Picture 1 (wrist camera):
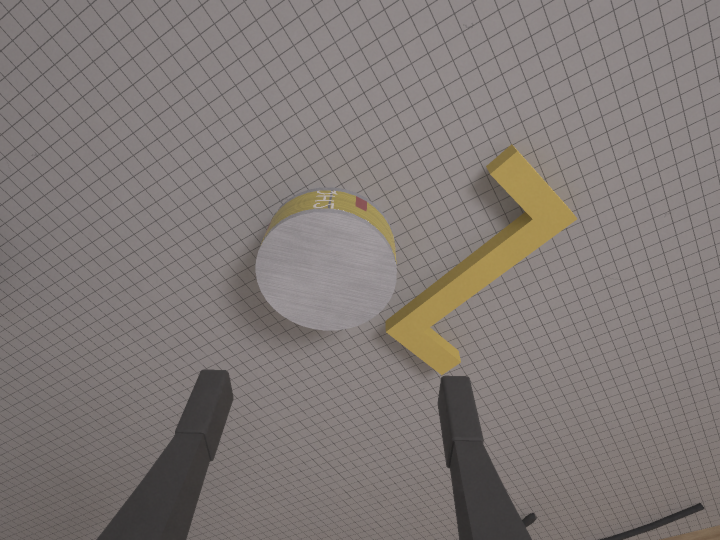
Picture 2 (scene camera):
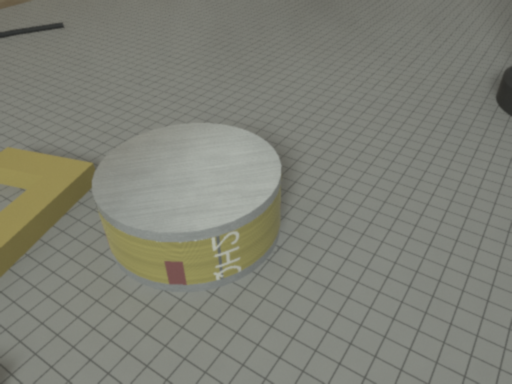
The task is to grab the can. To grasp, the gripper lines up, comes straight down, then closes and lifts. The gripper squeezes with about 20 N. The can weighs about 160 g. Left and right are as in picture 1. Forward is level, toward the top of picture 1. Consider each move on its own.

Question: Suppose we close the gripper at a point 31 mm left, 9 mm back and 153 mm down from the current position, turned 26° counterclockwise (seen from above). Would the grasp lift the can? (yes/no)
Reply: no

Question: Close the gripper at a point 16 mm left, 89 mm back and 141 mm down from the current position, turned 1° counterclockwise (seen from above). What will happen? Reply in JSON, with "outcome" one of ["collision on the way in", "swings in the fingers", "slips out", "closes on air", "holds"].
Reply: {"outcome": "slips out"}

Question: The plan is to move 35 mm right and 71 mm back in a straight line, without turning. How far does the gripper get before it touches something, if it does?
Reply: All the way

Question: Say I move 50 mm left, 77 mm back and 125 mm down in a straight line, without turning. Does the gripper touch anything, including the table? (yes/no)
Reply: no

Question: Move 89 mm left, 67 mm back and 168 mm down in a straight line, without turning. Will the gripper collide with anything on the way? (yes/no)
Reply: yes
